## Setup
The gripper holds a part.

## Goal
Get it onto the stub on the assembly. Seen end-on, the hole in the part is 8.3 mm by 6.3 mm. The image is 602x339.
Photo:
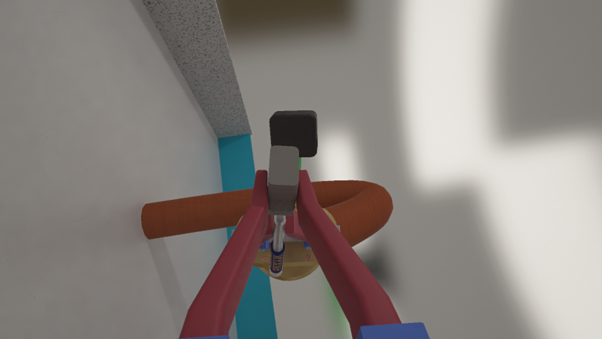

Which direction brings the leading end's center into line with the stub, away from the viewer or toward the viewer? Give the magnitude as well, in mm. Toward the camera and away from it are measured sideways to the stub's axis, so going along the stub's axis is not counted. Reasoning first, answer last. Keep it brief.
Leading end at (281, 203), stub at (280, 217)
Gap along the axis ≈ 11.2 mm
Pushed straight on, it lands at (280, 214)
Its miss has a component of 2.9 px away from the viewer
Scale that way ≈ 1.79 px/mm
Offset = 2.9 / 1.79 = 1.6 mm
So: toward, 1.6 mm
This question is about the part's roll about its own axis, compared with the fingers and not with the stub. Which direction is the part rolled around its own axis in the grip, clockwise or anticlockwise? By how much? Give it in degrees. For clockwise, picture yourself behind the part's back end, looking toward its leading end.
clockwise, 4°
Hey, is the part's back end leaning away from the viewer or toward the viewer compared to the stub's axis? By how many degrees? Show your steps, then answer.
If it were straight, the part would be seen about 31° from end-on
It's seen about 31° from end-on
Its back end leans 31 - 31 = 0°
So: 0°
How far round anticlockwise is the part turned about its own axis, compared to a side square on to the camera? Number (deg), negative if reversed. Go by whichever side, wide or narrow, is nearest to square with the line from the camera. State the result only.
2
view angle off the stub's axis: 28°
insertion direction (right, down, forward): [-0.09, 0.60, 0.79]
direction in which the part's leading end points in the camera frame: [-0.09, 0.60, 0.79]
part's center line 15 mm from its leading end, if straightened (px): (282, 185)
